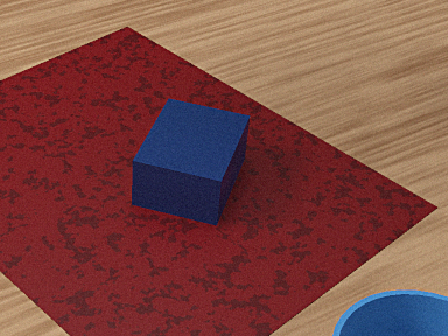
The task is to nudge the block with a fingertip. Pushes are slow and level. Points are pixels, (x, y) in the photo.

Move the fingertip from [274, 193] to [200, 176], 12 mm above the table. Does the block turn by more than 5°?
Yes
